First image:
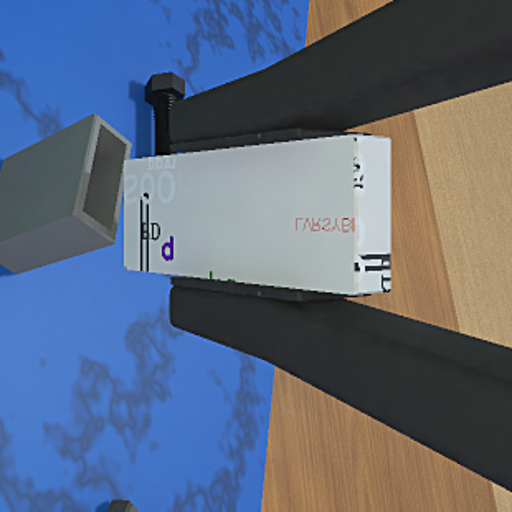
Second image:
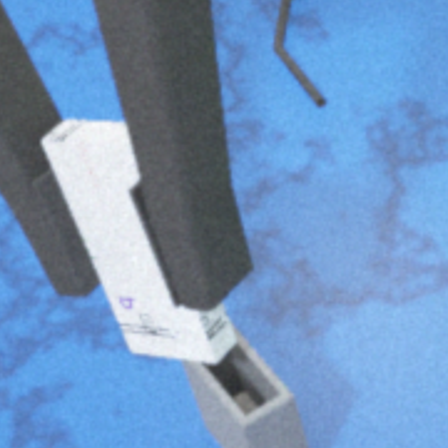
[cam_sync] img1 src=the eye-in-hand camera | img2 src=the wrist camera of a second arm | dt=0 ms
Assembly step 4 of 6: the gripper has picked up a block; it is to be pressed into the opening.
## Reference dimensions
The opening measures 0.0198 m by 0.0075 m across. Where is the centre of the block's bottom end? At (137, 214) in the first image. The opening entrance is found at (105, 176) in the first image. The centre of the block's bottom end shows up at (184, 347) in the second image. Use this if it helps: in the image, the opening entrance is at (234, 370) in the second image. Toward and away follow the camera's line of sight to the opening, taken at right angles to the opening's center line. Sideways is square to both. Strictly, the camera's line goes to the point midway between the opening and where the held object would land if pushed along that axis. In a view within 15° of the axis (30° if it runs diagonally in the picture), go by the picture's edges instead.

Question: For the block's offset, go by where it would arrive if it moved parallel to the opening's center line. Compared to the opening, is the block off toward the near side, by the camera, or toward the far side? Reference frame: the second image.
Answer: Toward the far side, 5 mm.
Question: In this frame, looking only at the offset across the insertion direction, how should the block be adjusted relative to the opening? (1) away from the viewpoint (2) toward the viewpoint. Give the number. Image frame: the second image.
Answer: 2
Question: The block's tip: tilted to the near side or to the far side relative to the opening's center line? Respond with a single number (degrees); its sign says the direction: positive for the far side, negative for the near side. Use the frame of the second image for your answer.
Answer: -20
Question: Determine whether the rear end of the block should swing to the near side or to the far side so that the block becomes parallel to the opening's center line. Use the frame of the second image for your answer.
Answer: near side
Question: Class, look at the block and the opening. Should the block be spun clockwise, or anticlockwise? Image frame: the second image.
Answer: clockwise
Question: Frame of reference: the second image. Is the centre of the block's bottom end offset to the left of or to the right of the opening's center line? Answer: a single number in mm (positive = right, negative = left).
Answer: -7
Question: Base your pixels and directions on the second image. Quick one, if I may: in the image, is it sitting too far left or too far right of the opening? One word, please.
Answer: left
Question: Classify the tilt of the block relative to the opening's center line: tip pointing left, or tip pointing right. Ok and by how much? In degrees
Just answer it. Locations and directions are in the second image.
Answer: 2 degrees right
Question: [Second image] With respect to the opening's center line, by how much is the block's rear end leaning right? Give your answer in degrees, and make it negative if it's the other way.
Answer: -2
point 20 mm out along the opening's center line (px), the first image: (199, 137)
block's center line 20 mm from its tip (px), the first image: (224, 214)
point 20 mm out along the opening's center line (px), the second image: (211, 301)
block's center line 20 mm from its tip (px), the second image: (146, 253)
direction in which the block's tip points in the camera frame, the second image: [0.19, 0.80, 0.58]
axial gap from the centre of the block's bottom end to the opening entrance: 4 mm
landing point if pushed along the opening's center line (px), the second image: (189, 361)
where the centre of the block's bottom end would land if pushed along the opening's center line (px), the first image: (119, 220)
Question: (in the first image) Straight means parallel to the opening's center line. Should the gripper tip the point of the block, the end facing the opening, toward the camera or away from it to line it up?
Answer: Toward the camera
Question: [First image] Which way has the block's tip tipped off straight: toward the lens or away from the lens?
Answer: Away from the lens, by 17°.
